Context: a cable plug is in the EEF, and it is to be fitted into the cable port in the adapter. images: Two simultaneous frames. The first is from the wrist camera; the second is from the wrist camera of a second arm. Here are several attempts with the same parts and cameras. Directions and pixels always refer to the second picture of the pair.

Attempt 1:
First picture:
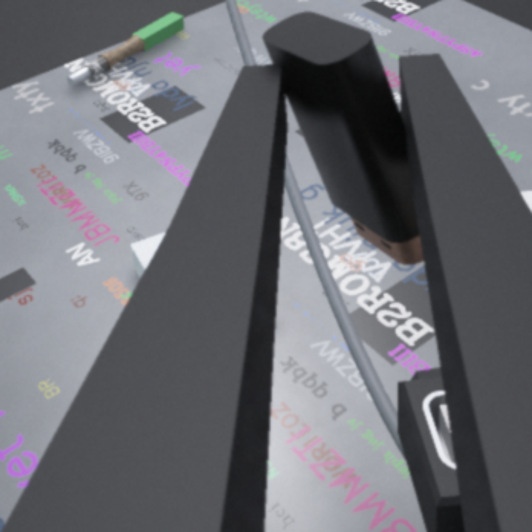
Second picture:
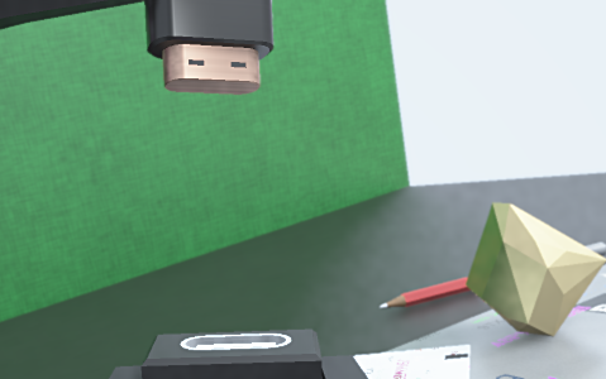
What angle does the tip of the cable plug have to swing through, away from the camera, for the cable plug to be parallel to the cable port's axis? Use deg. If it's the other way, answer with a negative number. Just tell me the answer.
18
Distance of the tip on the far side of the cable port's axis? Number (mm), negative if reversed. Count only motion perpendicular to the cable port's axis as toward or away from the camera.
13.9
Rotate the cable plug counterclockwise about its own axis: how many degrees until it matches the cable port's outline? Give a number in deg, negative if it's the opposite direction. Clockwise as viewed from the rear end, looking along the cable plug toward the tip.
-23
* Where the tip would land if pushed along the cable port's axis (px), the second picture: (224, 324)
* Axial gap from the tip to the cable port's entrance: 50.6 mm

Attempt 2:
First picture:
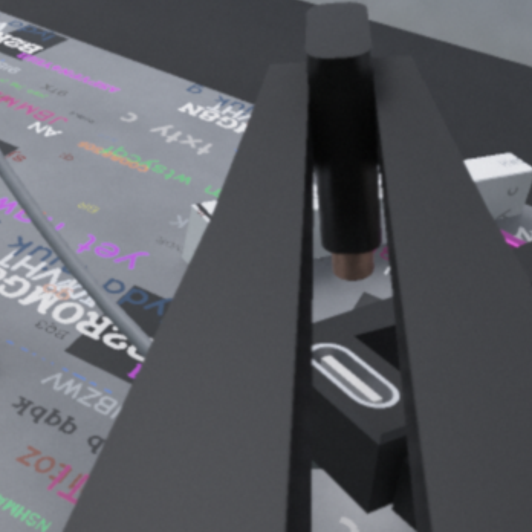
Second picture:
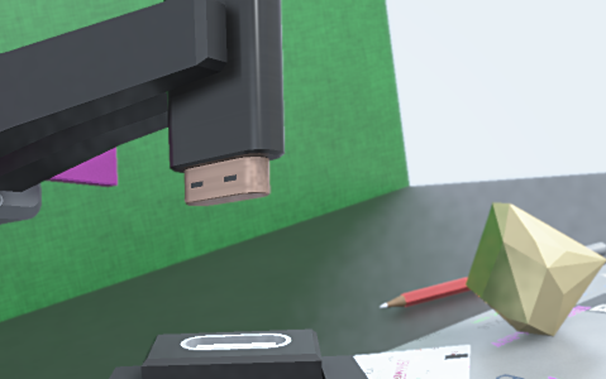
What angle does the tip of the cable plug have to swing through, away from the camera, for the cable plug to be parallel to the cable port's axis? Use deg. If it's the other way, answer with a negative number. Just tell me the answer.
14
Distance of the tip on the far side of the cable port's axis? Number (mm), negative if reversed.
5.6
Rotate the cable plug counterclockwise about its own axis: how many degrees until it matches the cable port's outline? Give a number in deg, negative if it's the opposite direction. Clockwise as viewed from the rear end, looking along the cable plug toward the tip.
38
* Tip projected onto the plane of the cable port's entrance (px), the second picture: (232, 334)
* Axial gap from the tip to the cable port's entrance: 28.7 mm
